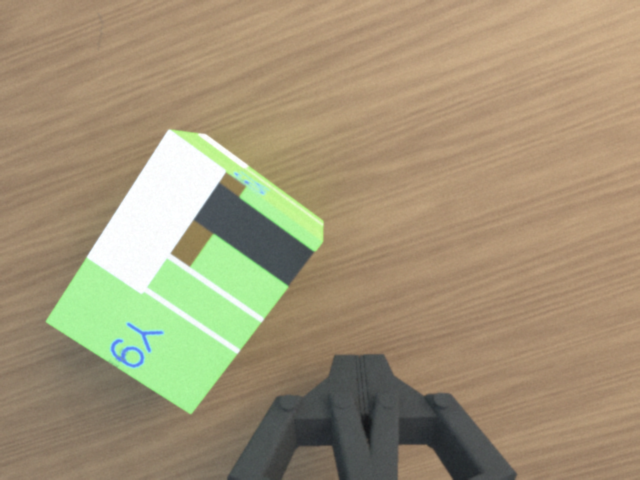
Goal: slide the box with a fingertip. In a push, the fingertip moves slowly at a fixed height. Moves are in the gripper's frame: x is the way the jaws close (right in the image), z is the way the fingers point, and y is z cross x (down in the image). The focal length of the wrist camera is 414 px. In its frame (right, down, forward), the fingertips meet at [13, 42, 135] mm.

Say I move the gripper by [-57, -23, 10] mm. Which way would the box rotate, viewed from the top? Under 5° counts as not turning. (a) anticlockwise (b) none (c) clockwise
c
